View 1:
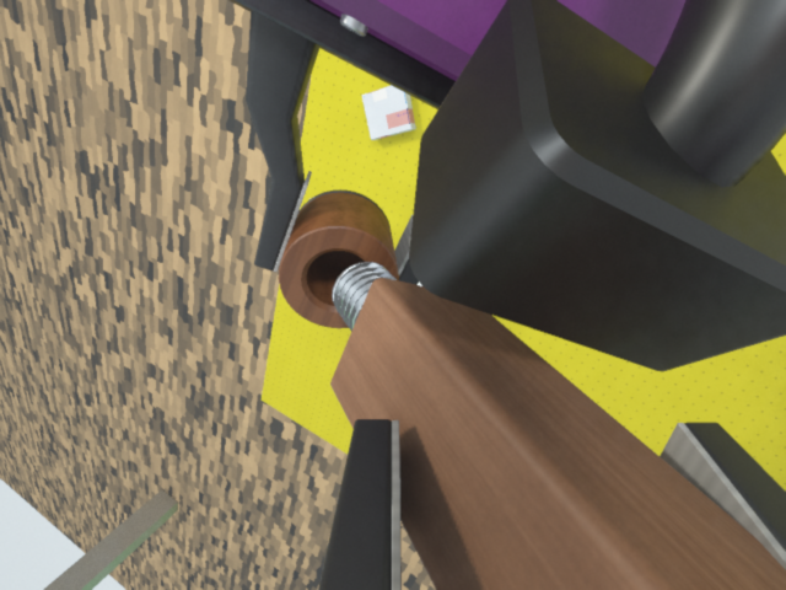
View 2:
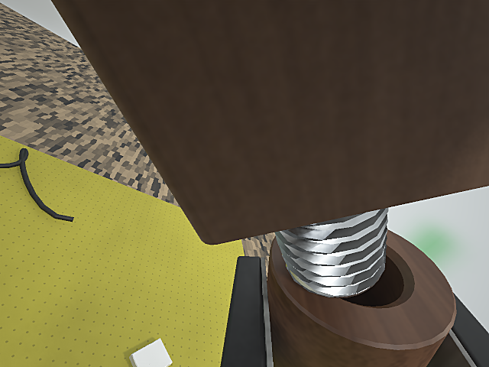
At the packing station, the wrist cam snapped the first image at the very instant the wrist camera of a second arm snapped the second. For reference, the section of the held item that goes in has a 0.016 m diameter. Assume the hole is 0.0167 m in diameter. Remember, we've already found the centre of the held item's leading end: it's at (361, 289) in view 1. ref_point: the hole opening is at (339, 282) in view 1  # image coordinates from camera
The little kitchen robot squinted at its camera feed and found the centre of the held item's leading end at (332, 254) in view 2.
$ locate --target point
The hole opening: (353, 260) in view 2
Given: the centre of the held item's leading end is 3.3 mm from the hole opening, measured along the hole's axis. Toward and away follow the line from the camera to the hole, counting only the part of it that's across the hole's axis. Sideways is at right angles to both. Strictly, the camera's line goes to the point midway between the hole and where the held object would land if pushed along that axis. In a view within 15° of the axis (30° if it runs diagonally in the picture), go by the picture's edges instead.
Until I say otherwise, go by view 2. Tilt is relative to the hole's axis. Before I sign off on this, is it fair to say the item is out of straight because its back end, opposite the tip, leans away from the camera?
No
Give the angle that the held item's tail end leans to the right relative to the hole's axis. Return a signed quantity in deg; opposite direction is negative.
-12
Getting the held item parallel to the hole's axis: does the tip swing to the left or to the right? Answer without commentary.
left
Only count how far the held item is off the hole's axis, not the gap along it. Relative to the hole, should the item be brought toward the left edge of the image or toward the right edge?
It should be brought toward the right edge.
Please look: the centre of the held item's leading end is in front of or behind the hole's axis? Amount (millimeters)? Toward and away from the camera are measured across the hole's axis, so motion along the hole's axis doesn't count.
4.3 mm in front
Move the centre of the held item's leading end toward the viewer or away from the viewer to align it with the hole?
away
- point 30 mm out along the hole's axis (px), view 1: (333, 364)
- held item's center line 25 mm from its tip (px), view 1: (409, 348)
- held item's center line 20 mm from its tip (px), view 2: (316, 155)
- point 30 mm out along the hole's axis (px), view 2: (407, 81)
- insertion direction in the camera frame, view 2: [-0.03, 0.89, 0.46]
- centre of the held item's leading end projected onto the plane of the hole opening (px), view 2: (328, 268)
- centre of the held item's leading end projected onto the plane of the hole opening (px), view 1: (361, 282)
